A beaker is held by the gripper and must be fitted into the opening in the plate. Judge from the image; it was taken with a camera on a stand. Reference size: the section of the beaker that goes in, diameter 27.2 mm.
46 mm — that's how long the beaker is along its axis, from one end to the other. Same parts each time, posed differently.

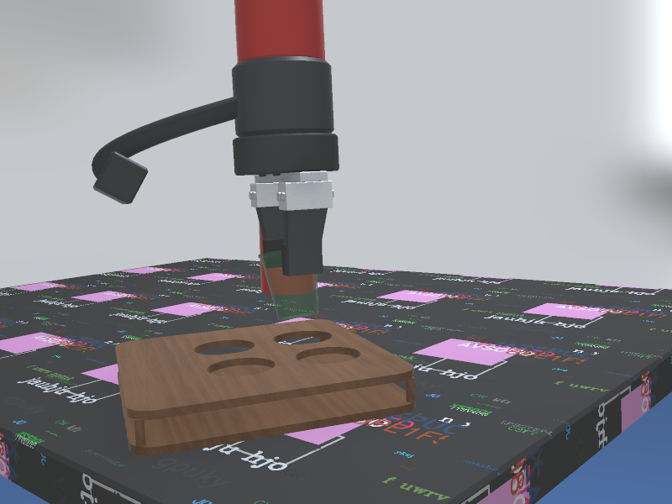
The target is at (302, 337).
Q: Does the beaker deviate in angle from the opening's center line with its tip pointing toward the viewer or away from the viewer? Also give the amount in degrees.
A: toward, 9°

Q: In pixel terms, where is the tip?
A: (298, 316)

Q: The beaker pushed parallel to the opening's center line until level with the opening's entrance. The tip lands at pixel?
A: (299, 338)

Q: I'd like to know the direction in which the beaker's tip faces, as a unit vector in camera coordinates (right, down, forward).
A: [0.16, 0.99, -0.04]

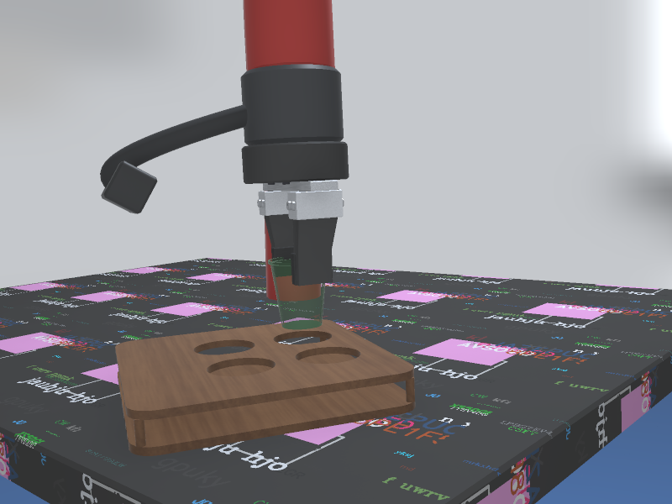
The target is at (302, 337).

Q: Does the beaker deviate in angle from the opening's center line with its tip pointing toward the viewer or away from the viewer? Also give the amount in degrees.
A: 0°

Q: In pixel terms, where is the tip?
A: (302, 325)

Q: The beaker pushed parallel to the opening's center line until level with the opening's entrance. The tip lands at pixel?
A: (302, 337)

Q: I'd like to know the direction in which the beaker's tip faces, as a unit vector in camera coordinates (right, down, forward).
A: [0.05, 0.99, 0.11]

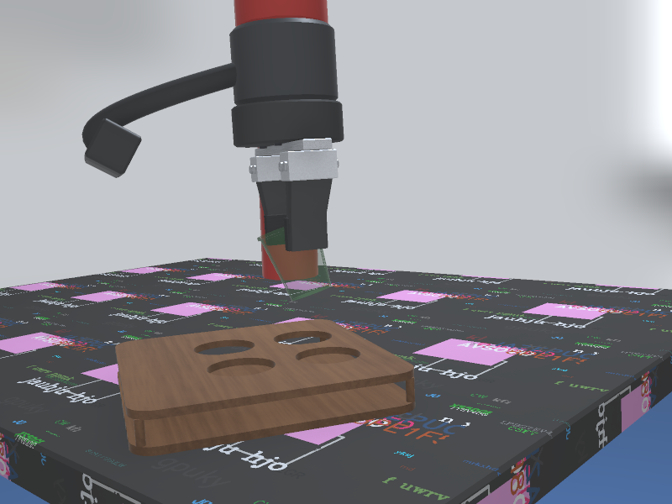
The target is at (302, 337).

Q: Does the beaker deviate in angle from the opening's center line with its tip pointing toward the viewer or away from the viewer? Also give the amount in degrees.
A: toward, 7°

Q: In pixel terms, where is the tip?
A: (311, 293)

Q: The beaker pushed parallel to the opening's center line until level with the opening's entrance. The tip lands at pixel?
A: (314, 344)

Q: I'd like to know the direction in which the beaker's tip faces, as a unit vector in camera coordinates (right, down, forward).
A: [0.35, 0.94, 0.00]

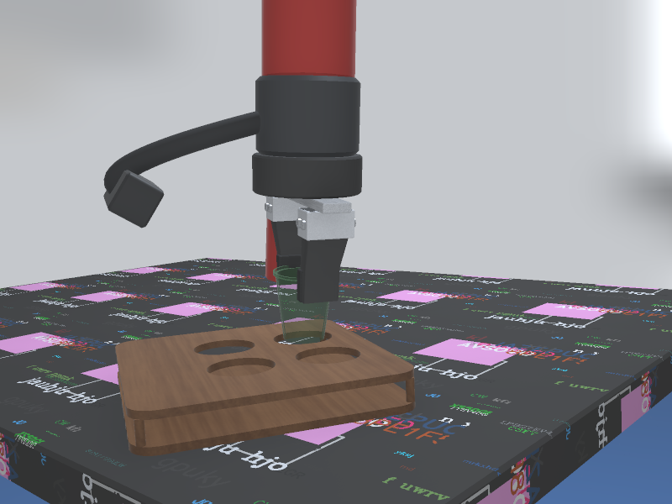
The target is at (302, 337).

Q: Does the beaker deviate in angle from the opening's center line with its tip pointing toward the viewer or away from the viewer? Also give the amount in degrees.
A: away, 6°

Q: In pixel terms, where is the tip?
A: (303, 337)

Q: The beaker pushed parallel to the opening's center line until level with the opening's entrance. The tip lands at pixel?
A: (304, 340)

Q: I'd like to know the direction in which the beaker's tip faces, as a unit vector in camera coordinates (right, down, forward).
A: [-0.02, 0.98, 0.20]

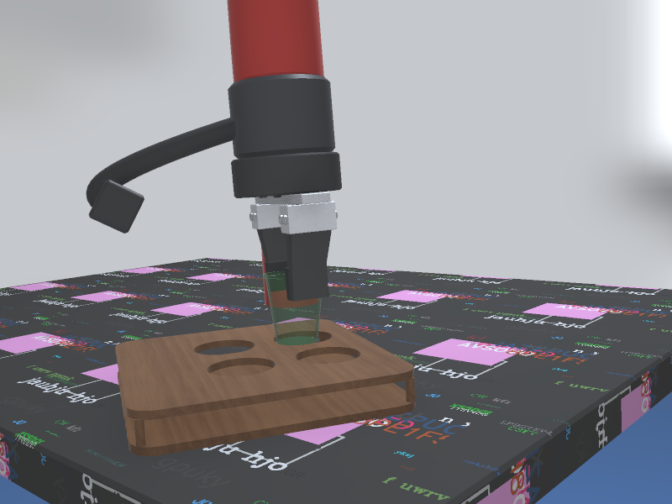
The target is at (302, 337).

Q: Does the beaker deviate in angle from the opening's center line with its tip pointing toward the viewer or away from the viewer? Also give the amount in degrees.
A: toward, 3°

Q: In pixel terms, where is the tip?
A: (297, 341)

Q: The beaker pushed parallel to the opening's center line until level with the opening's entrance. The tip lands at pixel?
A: (297, 342)

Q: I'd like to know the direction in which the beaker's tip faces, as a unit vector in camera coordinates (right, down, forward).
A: [0.04, 1.00, 0.06]

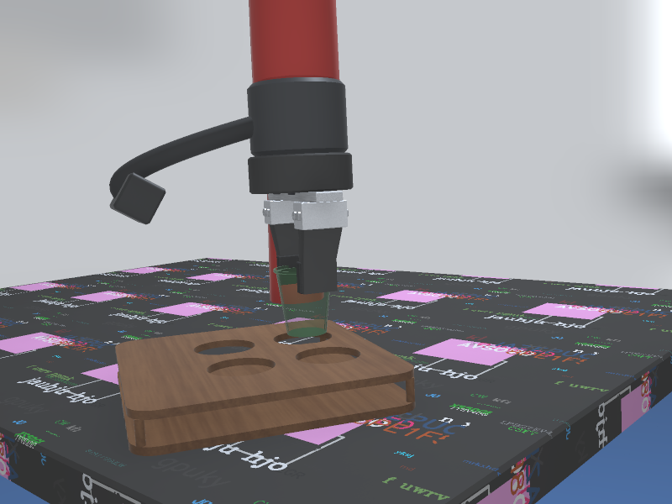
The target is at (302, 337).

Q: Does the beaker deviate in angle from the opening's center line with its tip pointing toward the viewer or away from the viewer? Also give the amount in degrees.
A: 0°

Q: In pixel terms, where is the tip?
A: (306, 332)

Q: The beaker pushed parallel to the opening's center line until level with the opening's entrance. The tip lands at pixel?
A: (307, 334)

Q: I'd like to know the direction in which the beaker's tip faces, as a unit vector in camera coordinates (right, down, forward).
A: [0.05, 0.99, 0.11]

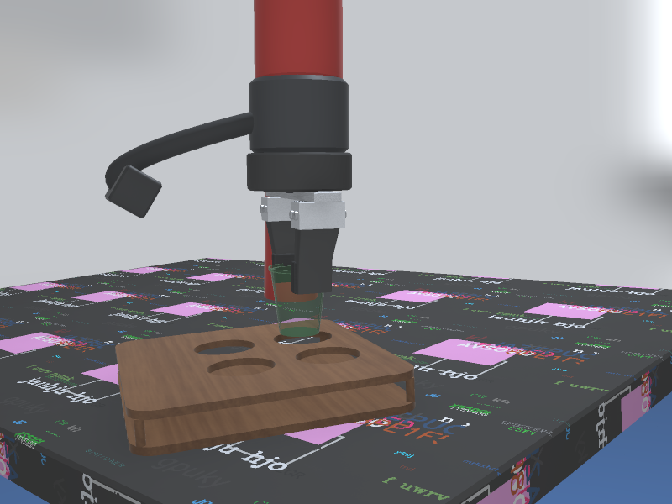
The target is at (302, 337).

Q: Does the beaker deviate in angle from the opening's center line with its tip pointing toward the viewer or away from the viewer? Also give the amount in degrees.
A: away, 1°

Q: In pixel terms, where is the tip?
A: (299, 332)

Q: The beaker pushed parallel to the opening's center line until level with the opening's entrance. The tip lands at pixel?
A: (299, 336)

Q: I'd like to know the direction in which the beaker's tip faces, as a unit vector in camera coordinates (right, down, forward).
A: [0.01, 0.99, 0.12]
